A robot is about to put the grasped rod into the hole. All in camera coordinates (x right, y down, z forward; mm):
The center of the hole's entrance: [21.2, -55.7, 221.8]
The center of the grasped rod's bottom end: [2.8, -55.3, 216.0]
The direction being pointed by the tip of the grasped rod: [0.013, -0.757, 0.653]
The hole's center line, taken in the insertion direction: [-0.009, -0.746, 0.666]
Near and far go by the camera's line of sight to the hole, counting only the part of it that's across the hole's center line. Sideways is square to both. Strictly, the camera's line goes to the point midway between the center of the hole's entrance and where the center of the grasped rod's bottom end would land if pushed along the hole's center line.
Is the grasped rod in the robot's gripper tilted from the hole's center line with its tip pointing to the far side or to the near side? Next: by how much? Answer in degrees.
near side, 1°
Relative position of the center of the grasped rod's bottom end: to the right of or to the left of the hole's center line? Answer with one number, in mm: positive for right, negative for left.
-17.8
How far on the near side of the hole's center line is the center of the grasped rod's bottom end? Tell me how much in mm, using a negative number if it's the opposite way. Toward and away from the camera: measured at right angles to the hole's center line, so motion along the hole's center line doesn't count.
6.0
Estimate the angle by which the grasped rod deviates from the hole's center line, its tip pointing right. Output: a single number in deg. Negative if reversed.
1
